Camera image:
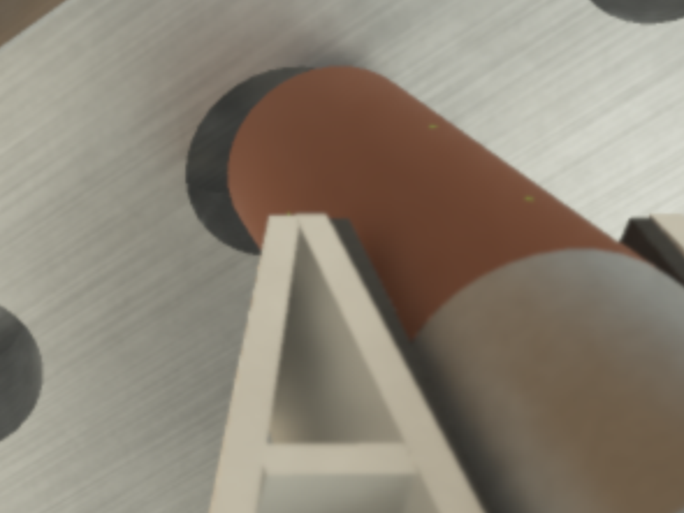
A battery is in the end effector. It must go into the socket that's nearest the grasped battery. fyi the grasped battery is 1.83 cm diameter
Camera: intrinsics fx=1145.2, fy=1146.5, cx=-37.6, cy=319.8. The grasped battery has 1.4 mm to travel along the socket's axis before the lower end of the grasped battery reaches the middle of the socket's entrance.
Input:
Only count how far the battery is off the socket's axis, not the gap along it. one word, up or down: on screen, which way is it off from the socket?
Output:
up
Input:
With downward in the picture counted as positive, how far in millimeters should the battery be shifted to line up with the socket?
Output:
+0.7 mm
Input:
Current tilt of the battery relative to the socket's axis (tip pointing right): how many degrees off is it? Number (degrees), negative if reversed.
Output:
1
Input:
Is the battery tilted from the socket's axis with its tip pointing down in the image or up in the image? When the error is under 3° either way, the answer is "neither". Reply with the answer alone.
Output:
neither
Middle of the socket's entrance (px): [284, 165]
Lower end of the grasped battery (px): [325, 162]
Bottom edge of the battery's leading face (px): [312, 253]
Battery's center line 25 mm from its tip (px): [427, 269]
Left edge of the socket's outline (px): [185, 165]
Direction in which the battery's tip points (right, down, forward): [-0.01, -0.44, 0.90]
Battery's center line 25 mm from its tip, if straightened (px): [430, 270]
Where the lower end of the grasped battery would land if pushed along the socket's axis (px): [320, 157]
